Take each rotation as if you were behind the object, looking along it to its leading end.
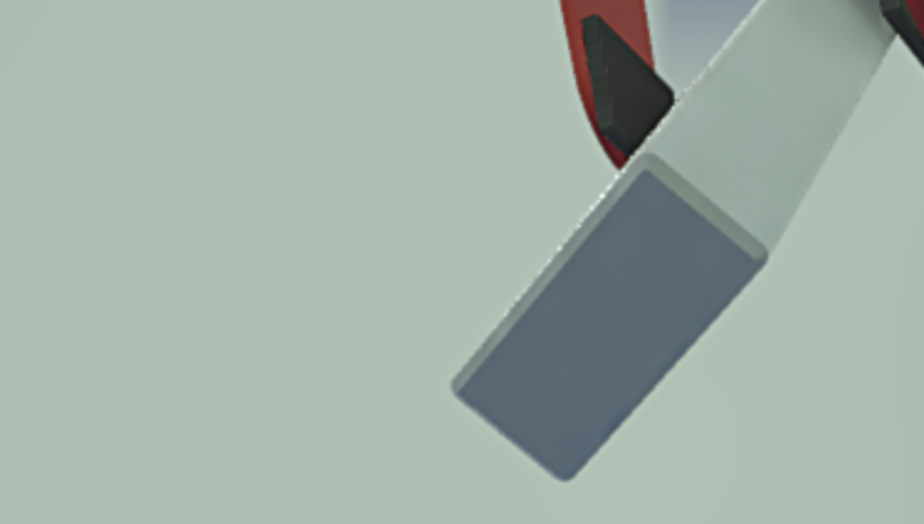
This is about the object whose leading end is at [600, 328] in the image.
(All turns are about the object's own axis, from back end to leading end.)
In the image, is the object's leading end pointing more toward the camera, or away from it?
toward
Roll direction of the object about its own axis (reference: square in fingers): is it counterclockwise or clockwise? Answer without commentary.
clockwise
